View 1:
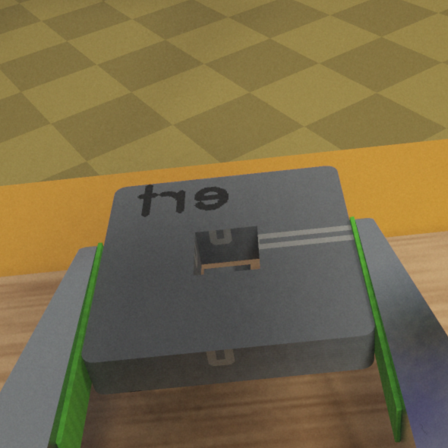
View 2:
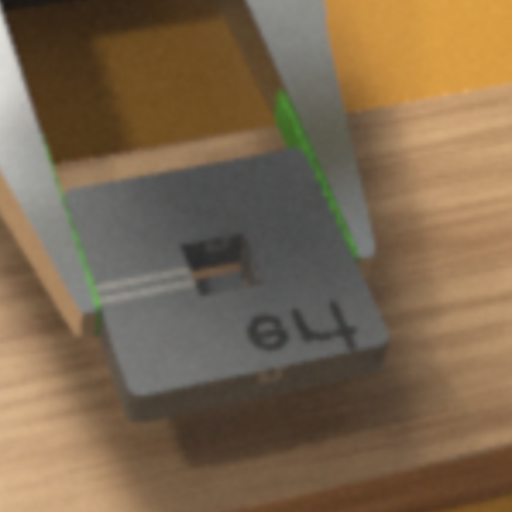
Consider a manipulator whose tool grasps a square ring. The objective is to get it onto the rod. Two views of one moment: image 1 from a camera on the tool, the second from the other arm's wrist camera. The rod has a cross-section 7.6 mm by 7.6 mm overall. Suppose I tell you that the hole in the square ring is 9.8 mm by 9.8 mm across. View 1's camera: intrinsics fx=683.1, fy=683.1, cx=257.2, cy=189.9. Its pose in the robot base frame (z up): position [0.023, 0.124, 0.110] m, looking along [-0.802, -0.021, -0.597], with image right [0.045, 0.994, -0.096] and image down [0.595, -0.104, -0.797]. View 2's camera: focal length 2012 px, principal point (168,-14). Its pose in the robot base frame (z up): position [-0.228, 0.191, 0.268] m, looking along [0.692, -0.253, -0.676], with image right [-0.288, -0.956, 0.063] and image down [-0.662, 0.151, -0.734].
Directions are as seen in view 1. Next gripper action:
It's lined up and straight, so push it straight on.
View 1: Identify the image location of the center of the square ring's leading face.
(231,282)
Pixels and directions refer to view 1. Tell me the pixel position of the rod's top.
(227,283)
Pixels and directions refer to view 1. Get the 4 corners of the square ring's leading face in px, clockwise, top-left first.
(124,218), (337,196), (376,369), (92,397)
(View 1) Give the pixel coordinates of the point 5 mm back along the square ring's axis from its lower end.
(227,259)
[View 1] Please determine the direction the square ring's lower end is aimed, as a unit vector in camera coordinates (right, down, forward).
[0.10, 0.80, 0.59]
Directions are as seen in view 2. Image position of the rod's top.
(223,295)
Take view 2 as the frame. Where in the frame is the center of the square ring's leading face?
(218,294)
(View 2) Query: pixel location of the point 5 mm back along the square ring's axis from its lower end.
(220,272)
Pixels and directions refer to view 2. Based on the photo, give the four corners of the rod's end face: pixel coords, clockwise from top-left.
(191,280), (239,270), (255,310), (206,320)
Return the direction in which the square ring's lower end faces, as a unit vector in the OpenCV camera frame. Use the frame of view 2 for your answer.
[-0.06, 0.73, 0.68]
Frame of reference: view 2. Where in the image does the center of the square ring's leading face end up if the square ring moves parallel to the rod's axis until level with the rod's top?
(218,295)
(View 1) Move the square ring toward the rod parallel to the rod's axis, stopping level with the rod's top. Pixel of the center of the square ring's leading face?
(232,283)
